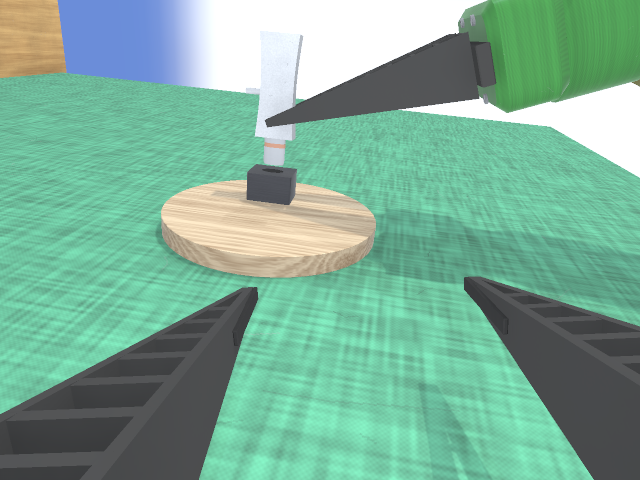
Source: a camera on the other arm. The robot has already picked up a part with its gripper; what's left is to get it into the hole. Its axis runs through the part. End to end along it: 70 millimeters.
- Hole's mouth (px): [272, 170]
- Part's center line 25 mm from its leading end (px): [276, 119]
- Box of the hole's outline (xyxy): [262, 168, 283, 172]
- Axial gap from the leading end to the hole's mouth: 4.1 mm
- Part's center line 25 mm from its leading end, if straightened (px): [275, 120]
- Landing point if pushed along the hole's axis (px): [273, 170]
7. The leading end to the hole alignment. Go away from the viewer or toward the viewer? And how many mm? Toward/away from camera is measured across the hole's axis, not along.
0.4 mm away
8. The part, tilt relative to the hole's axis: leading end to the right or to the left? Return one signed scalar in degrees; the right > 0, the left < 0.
-1
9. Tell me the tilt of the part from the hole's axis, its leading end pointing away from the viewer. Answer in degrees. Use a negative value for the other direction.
-4
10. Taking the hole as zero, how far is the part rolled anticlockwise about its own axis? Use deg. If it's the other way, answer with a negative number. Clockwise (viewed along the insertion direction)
0
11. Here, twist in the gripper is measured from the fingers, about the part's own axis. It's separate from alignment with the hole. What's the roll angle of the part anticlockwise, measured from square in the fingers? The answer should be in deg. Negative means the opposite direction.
0
